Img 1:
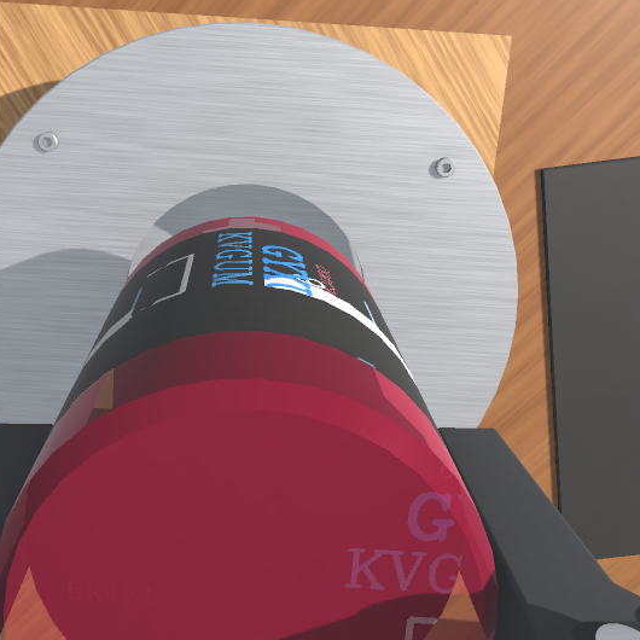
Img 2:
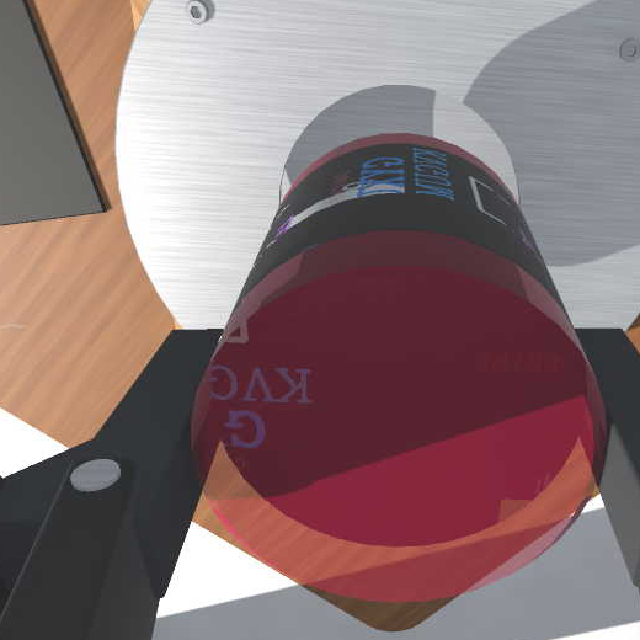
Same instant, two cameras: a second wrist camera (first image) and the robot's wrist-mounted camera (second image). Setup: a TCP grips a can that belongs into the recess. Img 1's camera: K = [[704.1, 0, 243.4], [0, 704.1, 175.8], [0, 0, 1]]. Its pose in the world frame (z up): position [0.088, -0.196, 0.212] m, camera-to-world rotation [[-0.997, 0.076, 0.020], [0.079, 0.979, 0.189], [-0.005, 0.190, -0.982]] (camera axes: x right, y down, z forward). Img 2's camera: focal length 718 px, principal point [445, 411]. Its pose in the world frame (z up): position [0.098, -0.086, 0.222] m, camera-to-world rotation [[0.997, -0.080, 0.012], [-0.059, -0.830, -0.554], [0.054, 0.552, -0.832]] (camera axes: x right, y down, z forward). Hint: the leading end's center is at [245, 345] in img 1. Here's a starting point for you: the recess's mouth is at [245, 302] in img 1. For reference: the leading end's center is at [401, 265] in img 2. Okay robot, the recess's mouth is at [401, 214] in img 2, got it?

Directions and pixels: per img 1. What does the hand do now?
Move the can 0.16 cm to the far side. Then guide it straight in.
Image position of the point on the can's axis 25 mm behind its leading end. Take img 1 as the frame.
[244, 415]
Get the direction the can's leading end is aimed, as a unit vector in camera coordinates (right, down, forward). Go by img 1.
[0.00, -0.19, 0.98]
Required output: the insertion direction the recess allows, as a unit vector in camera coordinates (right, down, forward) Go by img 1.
[0.00, -0.19, 0.98]
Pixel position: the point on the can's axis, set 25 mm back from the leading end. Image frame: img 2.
[401, 322]
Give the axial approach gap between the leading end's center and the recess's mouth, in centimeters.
2.62 cm
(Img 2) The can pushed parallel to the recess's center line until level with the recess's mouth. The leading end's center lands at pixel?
[401, 221]
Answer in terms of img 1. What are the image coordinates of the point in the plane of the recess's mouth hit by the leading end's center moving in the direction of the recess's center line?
[245, 295]
